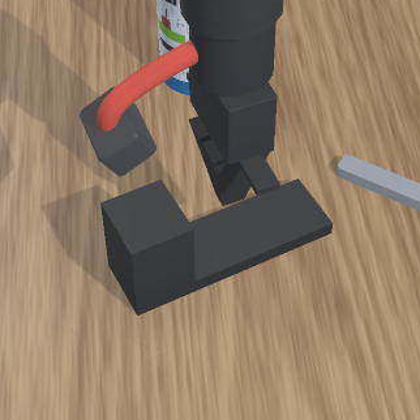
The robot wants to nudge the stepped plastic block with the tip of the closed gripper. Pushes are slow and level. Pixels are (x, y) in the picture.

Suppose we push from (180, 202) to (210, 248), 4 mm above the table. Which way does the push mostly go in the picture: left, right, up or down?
down

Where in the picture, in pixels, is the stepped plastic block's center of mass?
(180, 243)

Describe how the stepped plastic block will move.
It slides, and turns clockwise by about 25° (seen from above).
